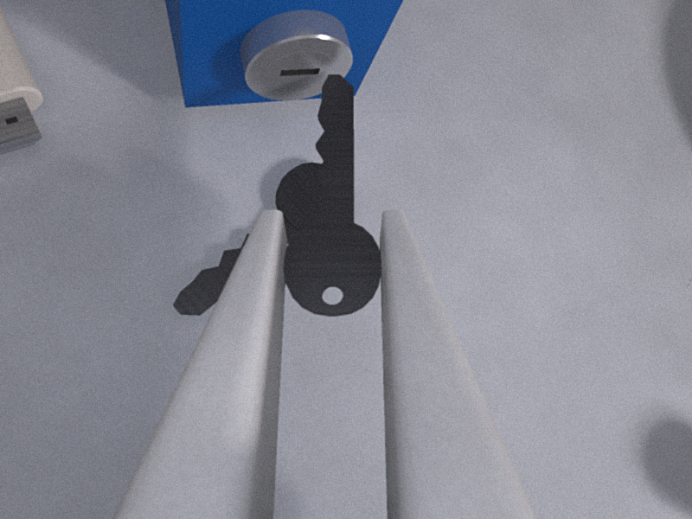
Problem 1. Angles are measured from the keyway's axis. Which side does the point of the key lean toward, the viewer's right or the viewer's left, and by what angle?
The viewer's right, 12.8°
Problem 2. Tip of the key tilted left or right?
Right
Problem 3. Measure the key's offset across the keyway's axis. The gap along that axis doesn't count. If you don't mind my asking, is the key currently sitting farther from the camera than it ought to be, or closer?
farther
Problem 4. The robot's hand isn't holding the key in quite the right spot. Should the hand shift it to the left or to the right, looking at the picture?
It should shift it to the left.
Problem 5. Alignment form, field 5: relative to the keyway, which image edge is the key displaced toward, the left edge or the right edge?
Right edge
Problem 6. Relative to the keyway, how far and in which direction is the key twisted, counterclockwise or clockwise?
It's twisted 15.2° counterclockwise.
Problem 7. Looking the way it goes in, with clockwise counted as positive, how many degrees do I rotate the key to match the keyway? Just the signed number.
+15.2
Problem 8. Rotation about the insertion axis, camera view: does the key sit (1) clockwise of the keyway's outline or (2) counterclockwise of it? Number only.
2
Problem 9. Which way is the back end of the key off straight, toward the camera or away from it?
Toward the camera, by 5.5°.
